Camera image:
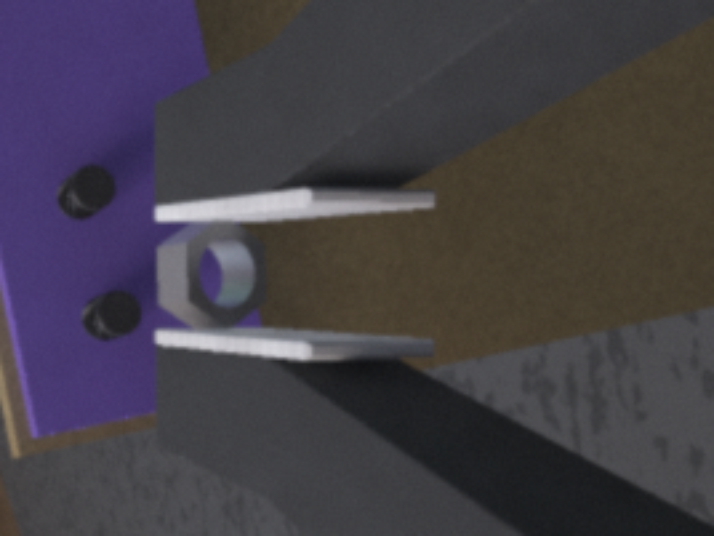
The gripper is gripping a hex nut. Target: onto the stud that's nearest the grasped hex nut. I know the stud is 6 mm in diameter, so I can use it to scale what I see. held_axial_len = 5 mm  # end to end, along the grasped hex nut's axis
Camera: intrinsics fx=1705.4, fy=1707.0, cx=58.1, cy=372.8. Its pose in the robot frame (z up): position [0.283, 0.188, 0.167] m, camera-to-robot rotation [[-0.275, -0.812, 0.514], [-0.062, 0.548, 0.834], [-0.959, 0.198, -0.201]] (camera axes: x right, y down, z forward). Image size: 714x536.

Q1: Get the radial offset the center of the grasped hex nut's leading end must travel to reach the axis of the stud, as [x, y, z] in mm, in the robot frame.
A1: [-0.5, 0.3, -2.9]
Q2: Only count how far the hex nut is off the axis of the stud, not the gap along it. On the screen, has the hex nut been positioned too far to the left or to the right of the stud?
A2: It has been positioned too far to the left.
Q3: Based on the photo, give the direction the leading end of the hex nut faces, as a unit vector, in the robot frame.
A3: [0.56, 0.75, 0.34]
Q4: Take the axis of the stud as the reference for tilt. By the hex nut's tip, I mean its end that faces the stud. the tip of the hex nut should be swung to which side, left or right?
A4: right
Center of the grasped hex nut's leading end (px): (195, 276)
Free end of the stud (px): (119, 312)
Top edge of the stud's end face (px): (119, 289)
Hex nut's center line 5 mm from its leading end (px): (226, 272)
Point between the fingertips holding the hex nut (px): (209, 274)
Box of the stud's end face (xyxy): [96, 289, 141, 335]
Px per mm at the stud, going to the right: 7.8
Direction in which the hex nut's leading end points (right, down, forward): [-0.53, 0.03, 0.85]
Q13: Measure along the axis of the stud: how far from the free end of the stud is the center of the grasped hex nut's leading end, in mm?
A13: Hard to tell from nearly end-on: about 29 to 51 mm. A side view would help.
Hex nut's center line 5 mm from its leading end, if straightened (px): (209, 271)
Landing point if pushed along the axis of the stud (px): (96, 312)
